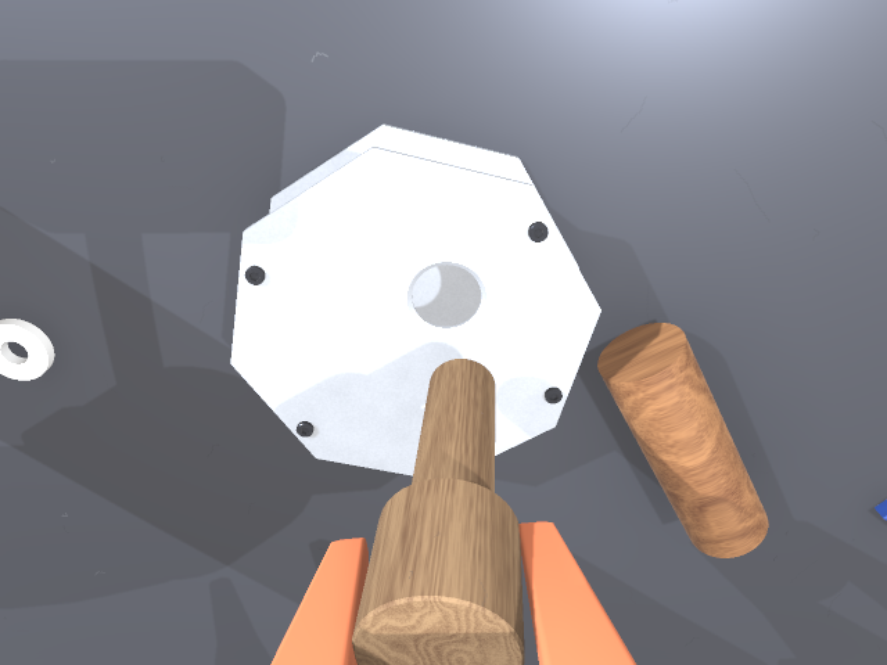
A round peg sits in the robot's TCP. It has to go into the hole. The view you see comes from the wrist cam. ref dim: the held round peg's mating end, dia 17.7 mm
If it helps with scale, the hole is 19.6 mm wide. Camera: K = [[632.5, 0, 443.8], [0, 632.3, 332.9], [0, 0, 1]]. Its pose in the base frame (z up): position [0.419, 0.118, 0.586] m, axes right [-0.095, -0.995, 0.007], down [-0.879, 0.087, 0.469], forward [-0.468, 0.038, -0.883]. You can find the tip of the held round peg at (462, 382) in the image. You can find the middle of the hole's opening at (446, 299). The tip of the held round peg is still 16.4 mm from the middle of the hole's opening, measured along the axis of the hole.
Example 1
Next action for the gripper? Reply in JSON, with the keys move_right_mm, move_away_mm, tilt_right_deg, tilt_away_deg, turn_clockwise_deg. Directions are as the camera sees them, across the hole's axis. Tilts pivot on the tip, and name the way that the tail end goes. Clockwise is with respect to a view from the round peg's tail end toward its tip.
{"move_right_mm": -3.4, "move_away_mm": -17.4, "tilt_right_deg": 5, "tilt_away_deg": 0, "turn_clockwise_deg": 0}
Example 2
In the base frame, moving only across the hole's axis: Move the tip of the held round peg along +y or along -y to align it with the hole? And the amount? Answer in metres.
0.0025 m +y
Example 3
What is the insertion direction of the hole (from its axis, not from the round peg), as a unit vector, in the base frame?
[0.00, 0.00, -1.00]
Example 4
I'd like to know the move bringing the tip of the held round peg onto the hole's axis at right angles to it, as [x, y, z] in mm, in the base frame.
[17.5, 2.5, 0.0]
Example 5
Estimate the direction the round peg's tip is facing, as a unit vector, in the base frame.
[0.00, -0.08, -1.00]
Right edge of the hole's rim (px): (481, 297)
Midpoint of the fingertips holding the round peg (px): (442, 540)
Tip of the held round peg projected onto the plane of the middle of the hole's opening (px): (460, 352)
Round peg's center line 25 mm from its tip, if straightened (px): (466, 440)
